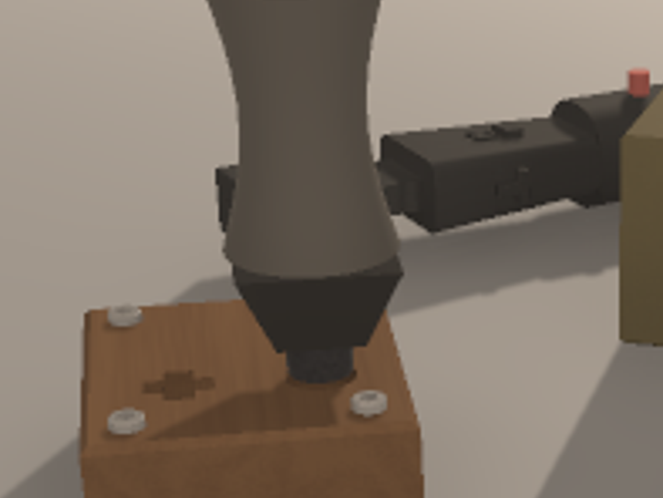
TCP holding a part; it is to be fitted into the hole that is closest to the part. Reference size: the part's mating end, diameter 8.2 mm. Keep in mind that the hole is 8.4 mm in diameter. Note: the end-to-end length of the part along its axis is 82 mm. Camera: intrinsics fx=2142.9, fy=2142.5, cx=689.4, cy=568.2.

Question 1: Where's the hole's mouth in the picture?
[320, 375]
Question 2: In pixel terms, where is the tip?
[320, 370]
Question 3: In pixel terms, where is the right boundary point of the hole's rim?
[354, 373]
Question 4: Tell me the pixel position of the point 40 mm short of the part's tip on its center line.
[298, 50]
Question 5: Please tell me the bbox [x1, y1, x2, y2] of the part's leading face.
[289, 358, 352, 383]
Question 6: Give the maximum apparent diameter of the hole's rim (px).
69 px
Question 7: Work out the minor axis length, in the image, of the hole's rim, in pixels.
27 px
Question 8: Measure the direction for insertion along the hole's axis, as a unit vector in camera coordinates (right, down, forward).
[-0.02, 0.88, 0.48]
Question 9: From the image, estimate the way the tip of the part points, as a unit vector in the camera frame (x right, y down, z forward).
[-0.02, 0.88, 0.48]
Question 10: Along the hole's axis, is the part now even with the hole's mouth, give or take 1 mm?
Yes
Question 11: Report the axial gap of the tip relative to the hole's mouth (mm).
0.6 mm
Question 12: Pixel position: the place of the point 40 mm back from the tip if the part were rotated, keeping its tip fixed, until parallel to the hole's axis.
[298, 50]
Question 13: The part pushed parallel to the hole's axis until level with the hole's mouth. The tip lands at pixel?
[321, 375]
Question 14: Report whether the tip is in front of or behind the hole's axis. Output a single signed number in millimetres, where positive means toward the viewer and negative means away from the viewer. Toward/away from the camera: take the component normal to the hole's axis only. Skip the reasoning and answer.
0.0
